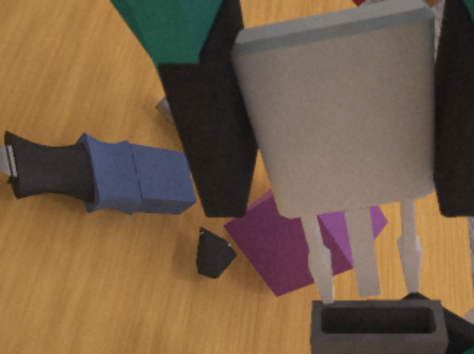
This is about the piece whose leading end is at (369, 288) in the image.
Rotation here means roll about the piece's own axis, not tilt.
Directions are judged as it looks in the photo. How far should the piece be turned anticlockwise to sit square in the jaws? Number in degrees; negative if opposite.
-2

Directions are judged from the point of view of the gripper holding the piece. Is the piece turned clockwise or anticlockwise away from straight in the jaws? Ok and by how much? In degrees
anticlockwise, 2°
